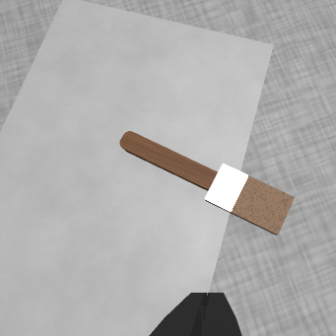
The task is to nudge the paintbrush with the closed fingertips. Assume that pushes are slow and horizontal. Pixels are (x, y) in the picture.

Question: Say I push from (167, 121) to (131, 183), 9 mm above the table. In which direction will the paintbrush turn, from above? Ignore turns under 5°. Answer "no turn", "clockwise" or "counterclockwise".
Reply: counterclockwise
